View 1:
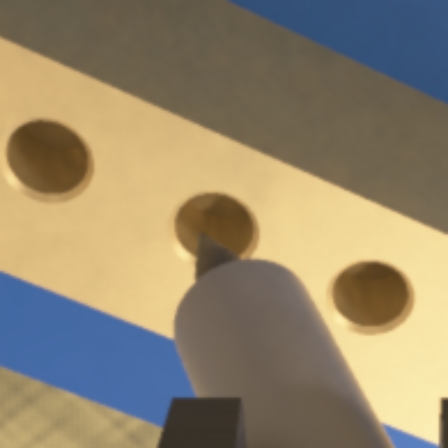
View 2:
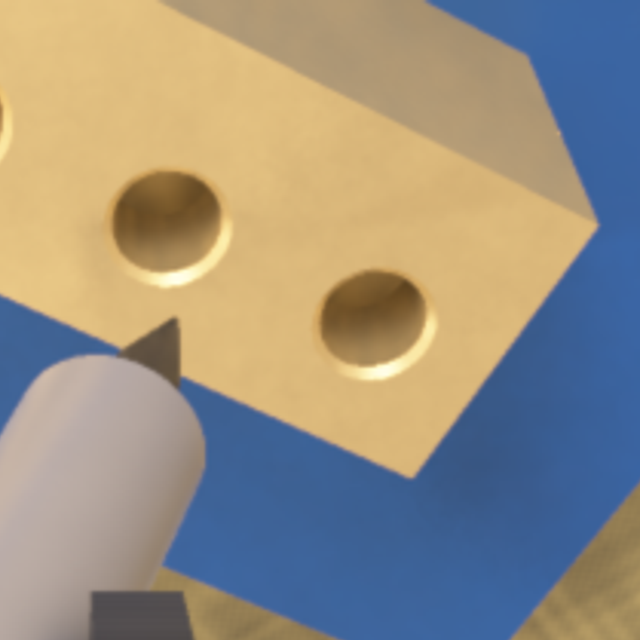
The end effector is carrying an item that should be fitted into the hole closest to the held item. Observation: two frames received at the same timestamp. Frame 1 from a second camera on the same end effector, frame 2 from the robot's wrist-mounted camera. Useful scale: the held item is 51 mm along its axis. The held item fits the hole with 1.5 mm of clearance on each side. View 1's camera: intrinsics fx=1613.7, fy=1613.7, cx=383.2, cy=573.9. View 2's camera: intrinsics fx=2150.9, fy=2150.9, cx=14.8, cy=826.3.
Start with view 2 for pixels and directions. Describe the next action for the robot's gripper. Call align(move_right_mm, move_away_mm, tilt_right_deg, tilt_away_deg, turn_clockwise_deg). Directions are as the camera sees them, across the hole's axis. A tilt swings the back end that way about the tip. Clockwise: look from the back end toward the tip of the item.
align(0.2, -3.5, 18, 2, 0)
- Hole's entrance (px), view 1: (213, 231)
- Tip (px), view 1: (201, 235)
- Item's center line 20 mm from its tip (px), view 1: (258, 353)
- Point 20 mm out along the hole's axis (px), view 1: (195, 352)
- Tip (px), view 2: (174, 321)
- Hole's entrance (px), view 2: (167, 227)
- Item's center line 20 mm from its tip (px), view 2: (88, 484)
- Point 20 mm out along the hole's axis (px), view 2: (184, 381)
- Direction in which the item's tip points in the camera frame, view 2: [0.31, -0.66, 0.69]
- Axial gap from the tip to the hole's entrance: 7 mm
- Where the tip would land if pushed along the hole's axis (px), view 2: (169, 273)
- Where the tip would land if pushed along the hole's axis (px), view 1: (207, 199)
